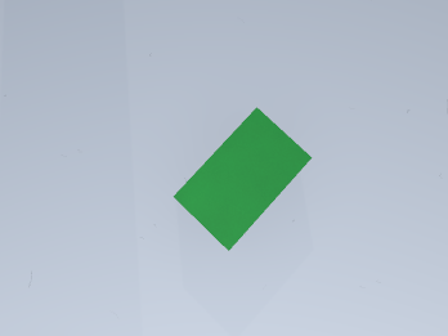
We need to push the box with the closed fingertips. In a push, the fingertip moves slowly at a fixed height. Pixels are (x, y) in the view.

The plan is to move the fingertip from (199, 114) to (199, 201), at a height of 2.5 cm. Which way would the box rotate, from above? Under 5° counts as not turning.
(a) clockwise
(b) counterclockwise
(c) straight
b
